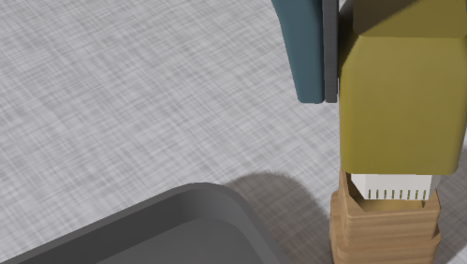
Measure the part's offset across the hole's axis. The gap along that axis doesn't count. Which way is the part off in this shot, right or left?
It's off to the right.
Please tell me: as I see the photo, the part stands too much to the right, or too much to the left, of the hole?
Too much to the right
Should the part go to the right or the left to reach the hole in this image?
The left
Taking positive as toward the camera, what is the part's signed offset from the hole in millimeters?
+5 mm
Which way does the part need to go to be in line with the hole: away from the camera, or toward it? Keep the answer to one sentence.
It needs to go away from the camera.
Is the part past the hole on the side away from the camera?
No
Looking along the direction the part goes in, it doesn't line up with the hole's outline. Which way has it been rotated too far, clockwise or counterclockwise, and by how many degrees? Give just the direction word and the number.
clockwise 8
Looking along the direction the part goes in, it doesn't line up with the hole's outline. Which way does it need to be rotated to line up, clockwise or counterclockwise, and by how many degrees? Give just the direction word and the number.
counterclockwise 8
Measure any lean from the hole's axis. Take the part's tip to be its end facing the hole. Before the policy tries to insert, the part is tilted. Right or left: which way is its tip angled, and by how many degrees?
Right, 3 degrees
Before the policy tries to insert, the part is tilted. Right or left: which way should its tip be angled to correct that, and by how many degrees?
Left, 3 degrees
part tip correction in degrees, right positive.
-3
